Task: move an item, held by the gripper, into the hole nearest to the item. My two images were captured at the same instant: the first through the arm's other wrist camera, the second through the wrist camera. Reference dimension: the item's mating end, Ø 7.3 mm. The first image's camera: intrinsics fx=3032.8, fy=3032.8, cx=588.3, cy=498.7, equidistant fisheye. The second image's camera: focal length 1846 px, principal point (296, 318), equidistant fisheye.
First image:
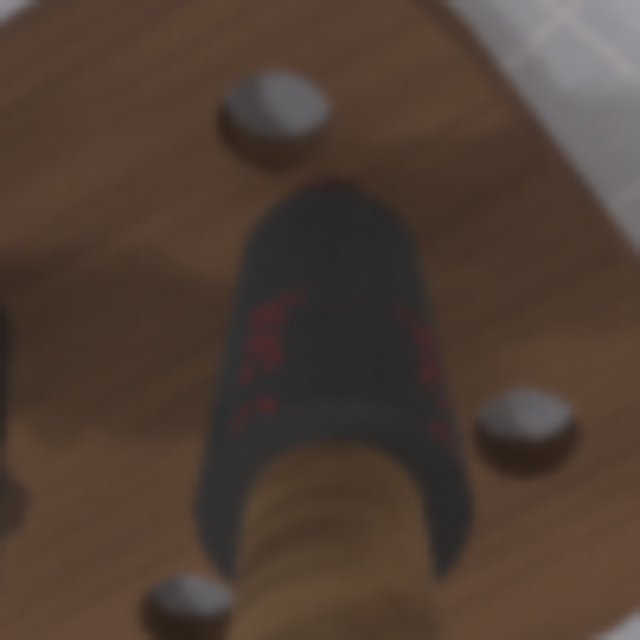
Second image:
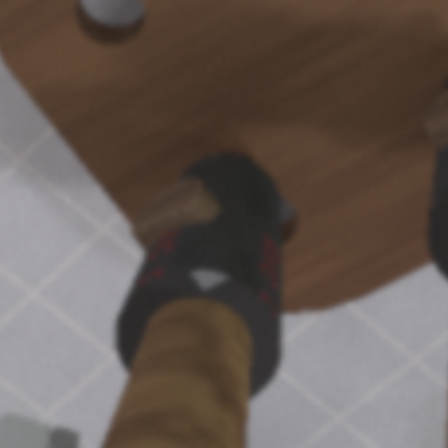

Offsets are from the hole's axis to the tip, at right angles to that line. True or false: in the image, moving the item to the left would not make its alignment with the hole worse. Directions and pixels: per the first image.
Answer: True
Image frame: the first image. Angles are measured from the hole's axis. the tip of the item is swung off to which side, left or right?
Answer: left
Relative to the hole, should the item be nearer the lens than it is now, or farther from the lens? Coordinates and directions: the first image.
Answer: Nearer
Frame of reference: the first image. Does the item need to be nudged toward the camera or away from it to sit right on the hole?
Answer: Toward it
